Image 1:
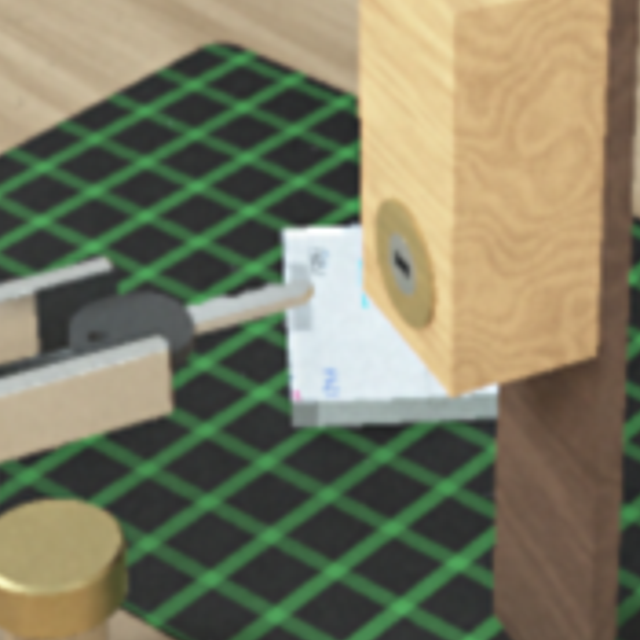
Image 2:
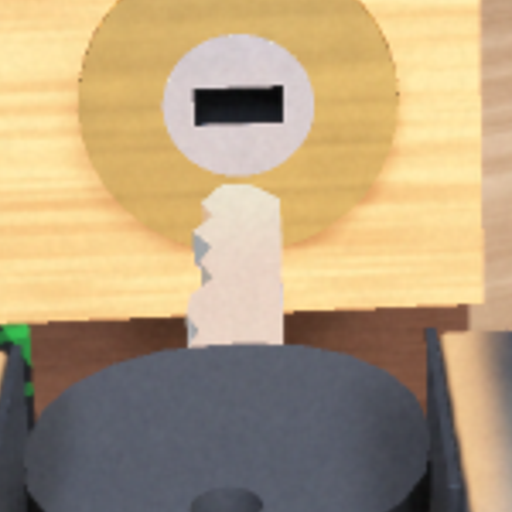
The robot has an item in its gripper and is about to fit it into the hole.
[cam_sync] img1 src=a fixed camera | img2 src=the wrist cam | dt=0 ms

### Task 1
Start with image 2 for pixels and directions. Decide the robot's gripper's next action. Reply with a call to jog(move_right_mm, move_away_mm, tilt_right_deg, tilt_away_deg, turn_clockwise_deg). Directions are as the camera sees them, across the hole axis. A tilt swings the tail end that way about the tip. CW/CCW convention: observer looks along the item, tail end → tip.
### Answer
jog(0.0, 0.4, 0, 0, 0)
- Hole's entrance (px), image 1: (402, 264)
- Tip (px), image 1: (312, 287)
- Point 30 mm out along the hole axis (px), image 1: (263, 301)
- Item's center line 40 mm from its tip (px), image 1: (120, 337)
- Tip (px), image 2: (235, 199)
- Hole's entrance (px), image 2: (238, 105)
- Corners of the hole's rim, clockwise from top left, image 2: (193, 88), (282, 85), (283, 122), (194, 125)
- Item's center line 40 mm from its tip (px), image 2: (228, 489)
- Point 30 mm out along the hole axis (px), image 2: (233, 266)
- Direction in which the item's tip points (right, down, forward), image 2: [-0.04, -0.25, 0.97]
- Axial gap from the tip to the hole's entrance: 19.6 mm
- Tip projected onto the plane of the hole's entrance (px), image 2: (238, 101)
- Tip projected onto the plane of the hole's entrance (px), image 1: (402, 263)
